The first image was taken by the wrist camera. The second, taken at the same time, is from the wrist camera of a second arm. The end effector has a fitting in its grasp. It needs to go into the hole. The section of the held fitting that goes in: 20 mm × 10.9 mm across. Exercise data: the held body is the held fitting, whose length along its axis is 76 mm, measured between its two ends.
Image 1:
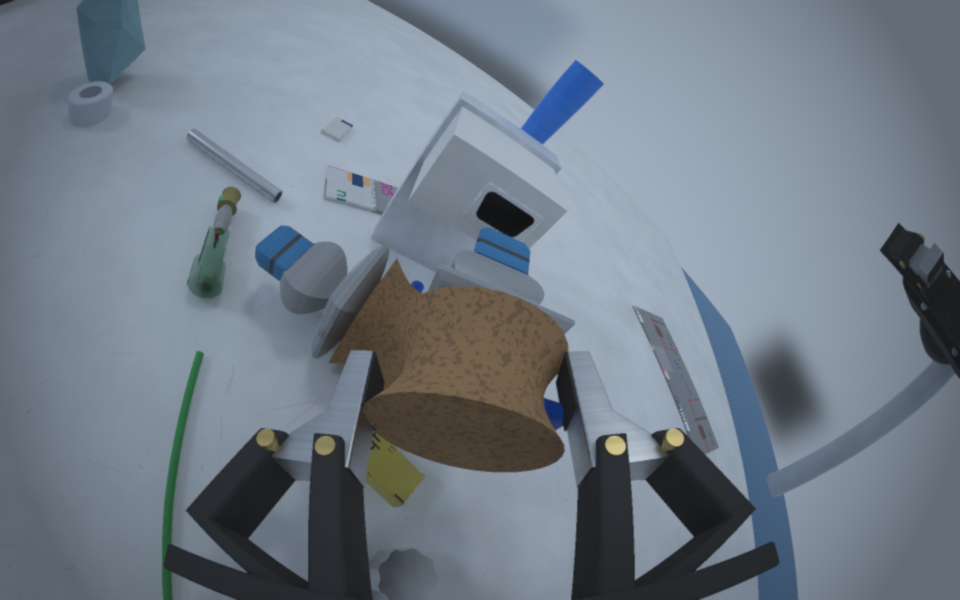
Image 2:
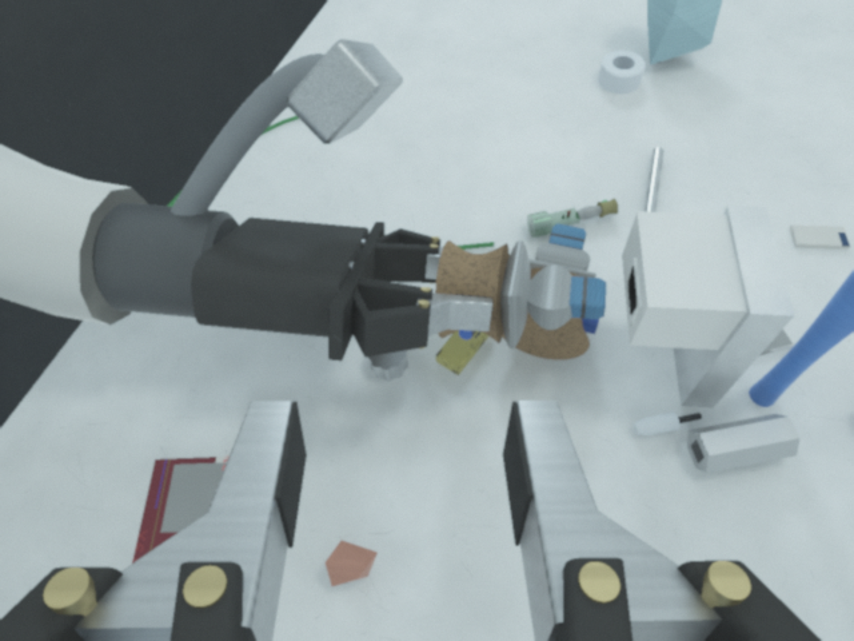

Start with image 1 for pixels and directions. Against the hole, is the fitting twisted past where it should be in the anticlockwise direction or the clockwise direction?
anticlockwise

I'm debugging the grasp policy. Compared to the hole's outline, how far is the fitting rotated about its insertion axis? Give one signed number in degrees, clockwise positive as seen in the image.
-12°

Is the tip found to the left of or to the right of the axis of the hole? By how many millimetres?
Left, 1.2 mm

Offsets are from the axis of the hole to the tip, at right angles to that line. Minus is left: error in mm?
-1.2 mm

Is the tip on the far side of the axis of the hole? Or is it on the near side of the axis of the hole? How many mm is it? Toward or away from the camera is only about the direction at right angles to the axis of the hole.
Far side, 4.9 mm

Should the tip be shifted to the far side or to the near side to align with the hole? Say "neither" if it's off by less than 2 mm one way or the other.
Near side

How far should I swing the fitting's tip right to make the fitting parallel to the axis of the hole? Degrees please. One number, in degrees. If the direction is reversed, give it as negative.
-8

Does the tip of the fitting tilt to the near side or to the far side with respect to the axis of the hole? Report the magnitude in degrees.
Near side, 1°
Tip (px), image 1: (501, 243)
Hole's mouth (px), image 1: (503, 216)
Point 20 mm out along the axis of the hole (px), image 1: (505, 247)
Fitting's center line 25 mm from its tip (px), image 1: (492, 291)
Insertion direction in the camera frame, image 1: [0.02, -0.72, 0.70]
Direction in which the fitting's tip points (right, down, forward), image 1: [0.16, -0.73, 0.66]
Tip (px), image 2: (605, 300)
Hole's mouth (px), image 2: (632, 291)
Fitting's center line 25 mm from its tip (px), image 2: (550, 296)
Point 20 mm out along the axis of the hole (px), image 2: (587, 289)
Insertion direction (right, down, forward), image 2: [0.99, 0.05, -0.10]
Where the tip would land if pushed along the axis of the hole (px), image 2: (630, 301)
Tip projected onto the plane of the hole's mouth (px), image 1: (501, 227)
